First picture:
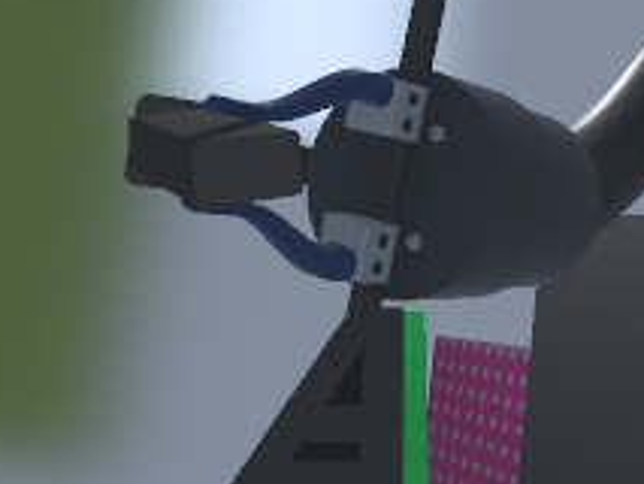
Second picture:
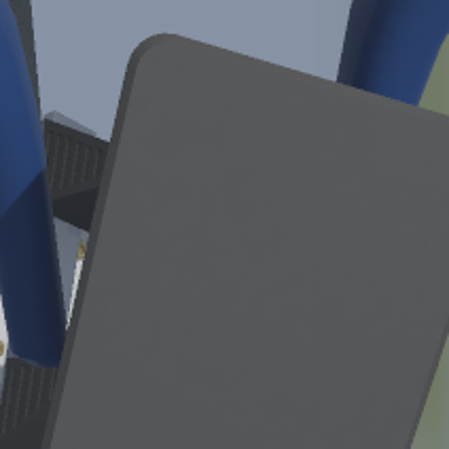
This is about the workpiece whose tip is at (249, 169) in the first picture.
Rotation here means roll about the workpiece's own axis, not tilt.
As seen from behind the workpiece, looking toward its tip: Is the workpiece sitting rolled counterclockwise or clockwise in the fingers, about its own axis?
clockwise
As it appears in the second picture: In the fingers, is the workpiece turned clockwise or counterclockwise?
clockwise
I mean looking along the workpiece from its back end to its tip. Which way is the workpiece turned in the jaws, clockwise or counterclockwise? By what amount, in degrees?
clockwise, 18°
